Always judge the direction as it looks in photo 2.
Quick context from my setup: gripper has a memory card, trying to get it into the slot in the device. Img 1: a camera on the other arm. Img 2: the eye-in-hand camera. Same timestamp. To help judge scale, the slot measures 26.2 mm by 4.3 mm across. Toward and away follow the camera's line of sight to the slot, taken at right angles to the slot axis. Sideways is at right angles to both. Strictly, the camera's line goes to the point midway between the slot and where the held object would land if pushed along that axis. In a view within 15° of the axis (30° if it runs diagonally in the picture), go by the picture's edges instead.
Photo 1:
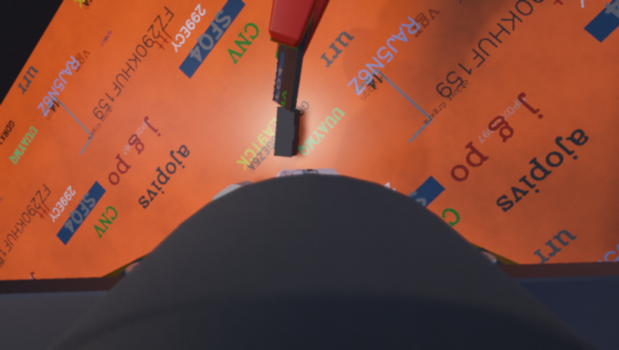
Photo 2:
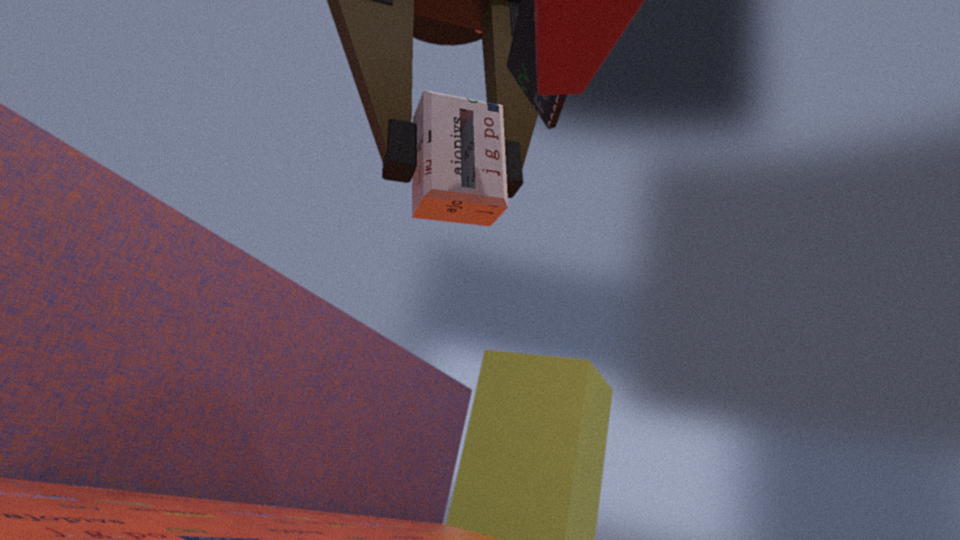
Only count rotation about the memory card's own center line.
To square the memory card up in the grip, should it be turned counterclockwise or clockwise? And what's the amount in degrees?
Clockwise, 21 degrees

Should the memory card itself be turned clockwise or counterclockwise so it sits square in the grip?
Clockwise

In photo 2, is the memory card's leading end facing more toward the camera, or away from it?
Away
